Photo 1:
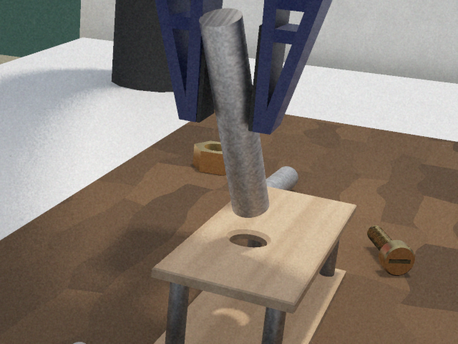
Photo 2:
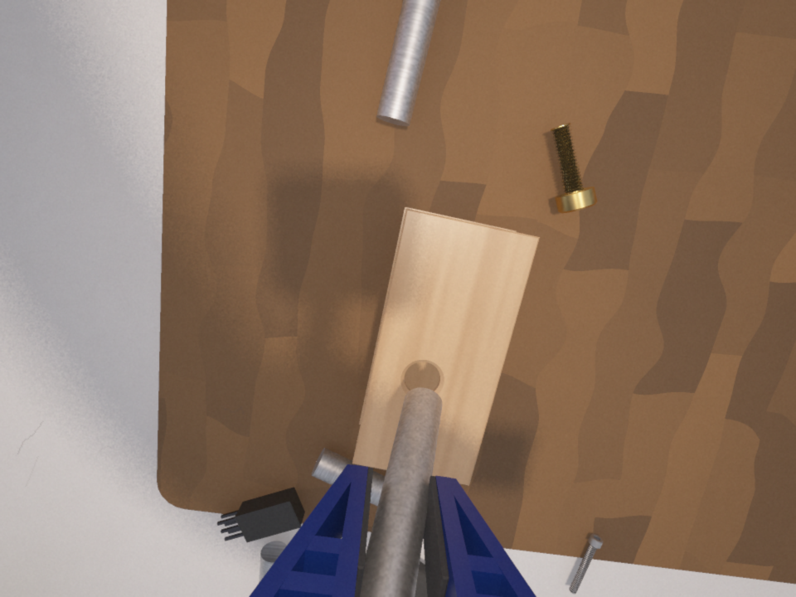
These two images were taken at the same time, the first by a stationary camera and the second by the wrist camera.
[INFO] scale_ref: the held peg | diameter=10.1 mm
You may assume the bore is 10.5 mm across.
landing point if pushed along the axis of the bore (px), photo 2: (421, 386)
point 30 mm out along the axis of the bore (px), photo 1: (260, 133)
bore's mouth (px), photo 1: (248, 238)
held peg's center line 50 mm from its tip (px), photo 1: (223, 35)
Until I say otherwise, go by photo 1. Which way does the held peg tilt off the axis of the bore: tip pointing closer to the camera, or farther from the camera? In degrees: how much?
farther, 18 degrees
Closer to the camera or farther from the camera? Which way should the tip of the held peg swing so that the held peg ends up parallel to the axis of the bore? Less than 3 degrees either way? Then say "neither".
closer
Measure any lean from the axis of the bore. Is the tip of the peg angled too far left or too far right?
Too far right
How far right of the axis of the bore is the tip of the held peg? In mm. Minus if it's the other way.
-0.4
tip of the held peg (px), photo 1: (250, 206)
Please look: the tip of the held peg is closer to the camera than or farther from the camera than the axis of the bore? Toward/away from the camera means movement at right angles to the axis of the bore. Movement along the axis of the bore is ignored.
closer
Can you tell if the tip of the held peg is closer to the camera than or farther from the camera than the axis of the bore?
closer
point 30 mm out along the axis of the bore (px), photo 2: (430, 436)
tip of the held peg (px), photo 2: (423, 401)
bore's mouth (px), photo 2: (422, 380)
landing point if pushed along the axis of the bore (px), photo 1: (246, 240)
